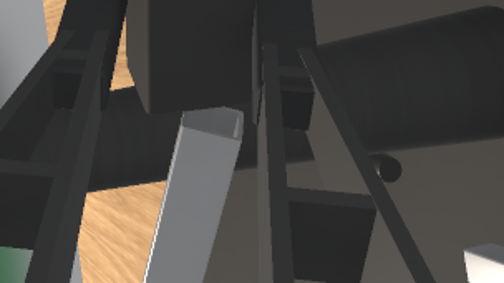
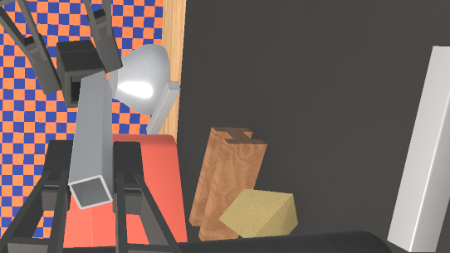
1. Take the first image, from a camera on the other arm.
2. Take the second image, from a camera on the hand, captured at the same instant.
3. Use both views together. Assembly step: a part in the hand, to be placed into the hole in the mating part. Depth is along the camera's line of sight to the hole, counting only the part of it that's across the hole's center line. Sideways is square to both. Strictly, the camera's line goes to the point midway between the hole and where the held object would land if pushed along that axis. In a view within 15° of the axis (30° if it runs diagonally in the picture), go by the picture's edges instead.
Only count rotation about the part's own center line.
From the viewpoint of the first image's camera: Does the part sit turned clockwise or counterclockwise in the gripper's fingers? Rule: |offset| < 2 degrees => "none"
clockwise
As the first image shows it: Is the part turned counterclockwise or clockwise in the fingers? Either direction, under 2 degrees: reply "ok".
clockwise
